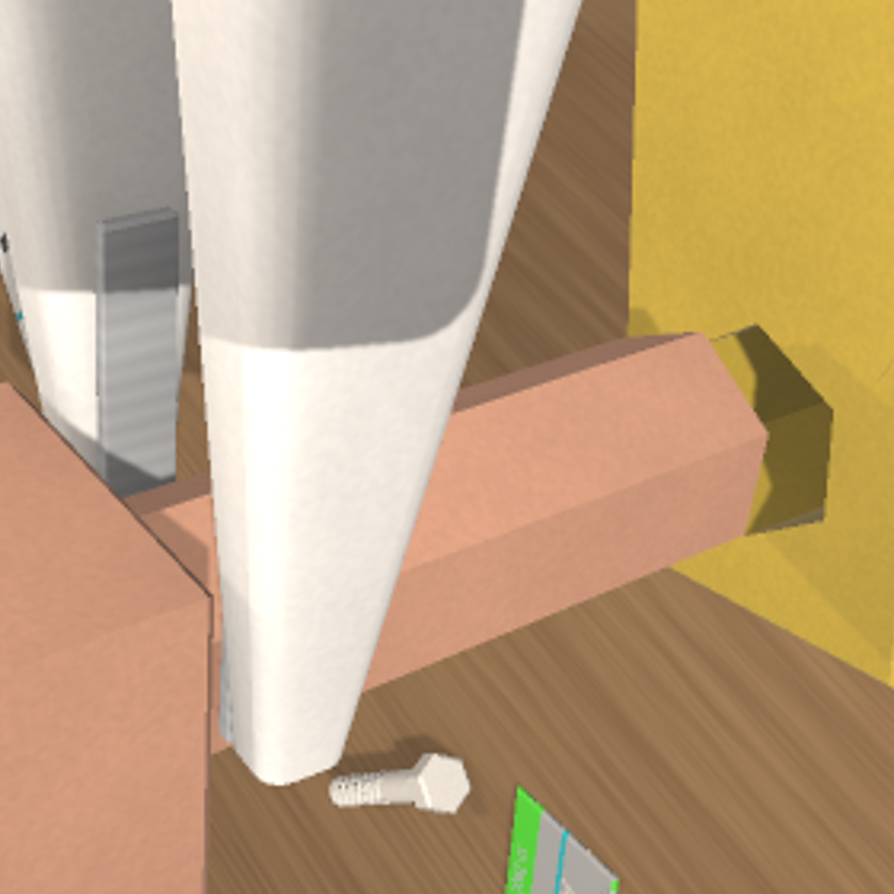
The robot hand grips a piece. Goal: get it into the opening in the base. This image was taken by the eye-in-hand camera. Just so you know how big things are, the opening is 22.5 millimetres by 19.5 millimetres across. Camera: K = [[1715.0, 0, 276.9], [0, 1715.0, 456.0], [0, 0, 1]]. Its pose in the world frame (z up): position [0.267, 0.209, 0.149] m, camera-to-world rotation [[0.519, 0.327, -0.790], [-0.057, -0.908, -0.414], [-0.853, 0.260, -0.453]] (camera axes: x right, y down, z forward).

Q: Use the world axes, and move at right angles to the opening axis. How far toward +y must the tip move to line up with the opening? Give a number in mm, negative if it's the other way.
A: -2.5
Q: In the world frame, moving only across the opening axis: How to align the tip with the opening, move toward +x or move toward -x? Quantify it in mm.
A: -x, 0.2 mm
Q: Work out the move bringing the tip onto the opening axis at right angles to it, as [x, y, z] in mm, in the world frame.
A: [-0.2, -2.5, 0.0]
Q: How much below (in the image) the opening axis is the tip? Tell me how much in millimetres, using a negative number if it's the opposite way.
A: -2.0
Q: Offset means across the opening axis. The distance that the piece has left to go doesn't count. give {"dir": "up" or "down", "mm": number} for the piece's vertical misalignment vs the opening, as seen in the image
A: {"dir": "up", "mm": 2.0}
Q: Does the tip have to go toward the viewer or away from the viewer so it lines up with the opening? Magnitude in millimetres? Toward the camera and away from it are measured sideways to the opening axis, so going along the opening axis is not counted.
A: away, 1.5 mm
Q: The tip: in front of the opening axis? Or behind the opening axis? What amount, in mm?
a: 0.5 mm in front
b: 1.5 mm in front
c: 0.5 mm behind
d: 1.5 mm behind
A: b
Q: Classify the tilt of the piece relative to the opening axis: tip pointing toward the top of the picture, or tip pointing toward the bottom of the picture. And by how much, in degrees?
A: up, 1 degree
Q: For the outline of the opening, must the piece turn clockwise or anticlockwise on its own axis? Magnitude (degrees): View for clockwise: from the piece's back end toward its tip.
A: anticlockwise, 11 degrees
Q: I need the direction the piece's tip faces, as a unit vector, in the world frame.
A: [-0.02, 0.01, -1.00]
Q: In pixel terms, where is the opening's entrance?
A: [750, 432]
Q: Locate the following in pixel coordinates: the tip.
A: [681, 434]
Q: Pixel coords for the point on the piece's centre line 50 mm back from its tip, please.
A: [223, 601]
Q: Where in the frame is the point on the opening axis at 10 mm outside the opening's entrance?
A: [673, 459]
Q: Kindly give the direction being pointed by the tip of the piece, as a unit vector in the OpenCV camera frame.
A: [0.84, -0.27, 0.46]
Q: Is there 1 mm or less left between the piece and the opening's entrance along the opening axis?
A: no
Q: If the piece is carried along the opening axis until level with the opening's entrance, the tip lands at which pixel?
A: [753, 409]
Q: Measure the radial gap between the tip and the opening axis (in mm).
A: 2.5 mm
